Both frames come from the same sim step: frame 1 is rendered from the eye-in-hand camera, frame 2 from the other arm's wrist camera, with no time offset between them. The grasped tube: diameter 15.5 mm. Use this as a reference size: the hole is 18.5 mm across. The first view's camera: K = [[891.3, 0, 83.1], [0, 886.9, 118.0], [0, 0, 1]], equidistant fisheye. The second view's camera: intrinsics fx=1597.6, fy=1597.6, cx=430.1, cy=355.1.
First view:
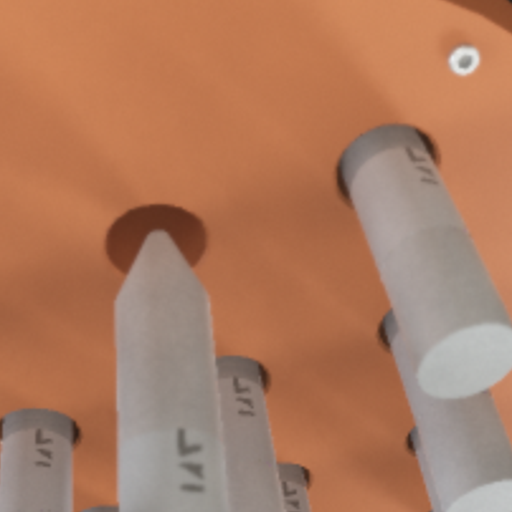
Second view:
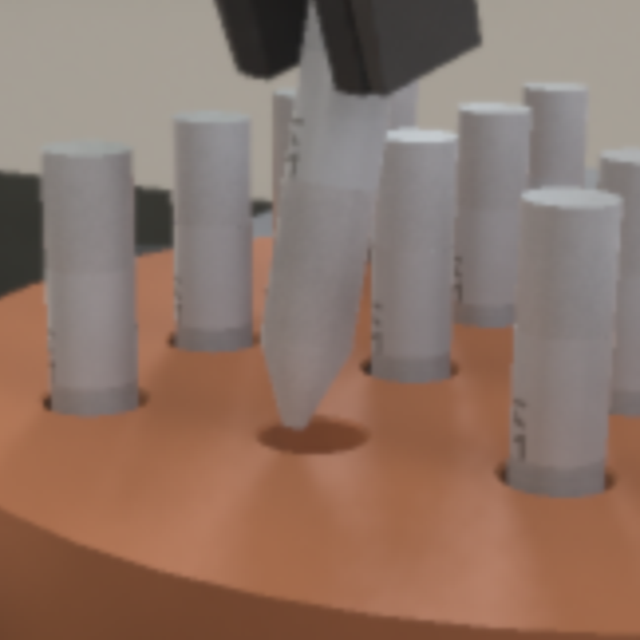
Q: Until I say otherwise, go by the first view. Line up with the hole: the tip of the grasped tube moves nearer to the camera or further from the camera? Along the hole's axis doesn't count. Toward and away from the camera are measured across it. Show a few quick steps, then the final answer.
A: The first view: tip at (158, 237), hole at (156, 246)
The second view: tip at (293, 425), hole at (312, 434)
Let g be the gap along the axis, d the offset away from the first view's camera, and s the offset to the right in the first view
s ≈ 0.5 mm
In the first view it looks -1.6 mm out along the axis: 0.66 g + 0.75 d = -1.6
In the second view it looks 1.4 mm out along the axis: 0.94 g + 0.25 d + 0.22 s = 1.4
Solving: g = 2.5 mm, d = -4.4 mm
Final answer: Further
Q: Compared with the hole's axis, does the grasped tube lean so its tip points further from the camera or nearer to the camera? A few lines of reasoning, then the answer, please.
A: If it were straight, the grasped tube would be seen about 41° from end-on
It's seen about 52° from end-on
Its tail end leans 52 - 41 = 11° further from the camera, so its tip points nearer to the camera
Final answer: Nearer
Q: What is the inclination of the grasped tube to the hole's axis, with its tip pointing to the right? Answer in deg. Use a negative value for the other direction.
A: 2
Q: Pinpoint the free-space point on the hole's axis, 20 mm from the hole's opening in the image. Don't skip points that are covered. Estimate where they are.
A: (164, 326)
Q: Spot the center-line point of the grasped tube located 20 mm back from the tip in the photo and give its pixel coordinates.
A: (164, 333)
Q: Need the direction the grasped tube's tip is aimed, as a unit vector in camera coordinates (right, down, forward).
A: [0.00, -0.69, 0.72]
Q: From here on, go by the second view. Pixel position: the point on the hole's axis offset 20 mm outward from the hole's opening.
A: (313, 321)
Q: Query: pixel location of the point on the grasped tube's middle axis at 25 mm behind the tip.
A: (316, 279)
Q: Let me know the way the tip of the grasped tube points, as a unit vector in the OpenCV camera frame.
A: [-0.16, 0.97, 0.16]
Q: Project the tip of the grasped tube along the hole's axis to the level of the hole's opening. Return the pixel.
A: (293, 440)
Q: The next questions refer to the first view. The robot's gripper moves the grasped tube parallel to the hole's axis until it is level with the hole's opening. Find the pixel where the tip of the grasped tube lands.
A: (157, 228)
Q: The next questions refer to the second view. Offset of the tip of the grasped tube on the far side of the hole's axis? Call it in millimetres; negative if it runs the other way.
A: -3.0
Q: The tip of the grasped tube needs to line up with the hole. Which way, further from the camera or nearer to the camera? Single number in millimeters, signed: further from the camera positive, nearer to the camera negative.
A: 3.0
